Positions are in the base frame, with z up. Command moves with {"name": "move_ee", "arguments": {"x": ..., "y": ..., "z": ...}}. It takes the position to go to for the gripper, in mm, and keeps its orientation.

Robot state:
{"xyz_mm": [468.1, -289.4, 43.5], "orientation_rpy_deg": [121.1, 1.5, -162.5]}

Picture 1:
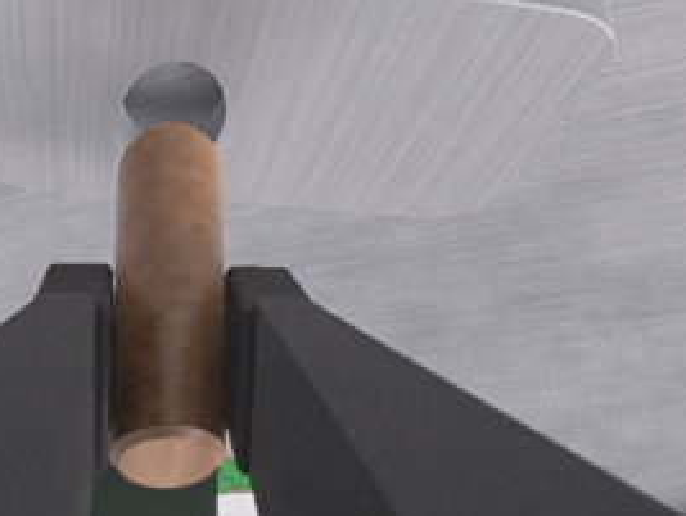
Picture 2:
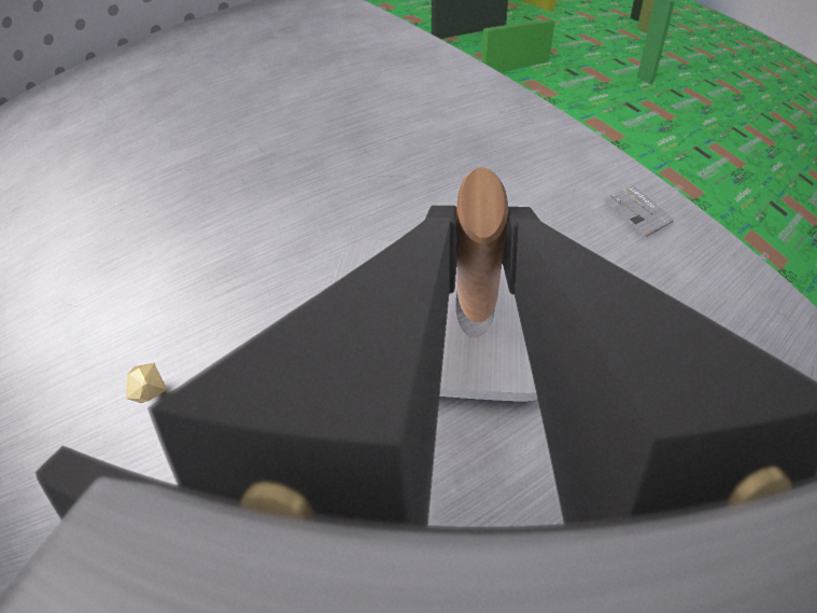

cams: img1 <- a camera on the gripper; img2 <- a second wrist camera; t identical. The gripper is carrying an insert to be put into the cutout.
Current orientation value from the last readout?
[121.1, 1.5, -162.5]
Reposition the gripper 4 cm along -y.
{"name": "move_ee", "arguments": {"x": 468.1, "y": -329.4, "z": 43.5}}
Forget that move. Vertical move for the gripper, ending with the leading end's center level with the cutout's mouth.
{"name": "move_ee", "arguments": {"x": 468.1, "y": -289.4, "z": 34.5}}
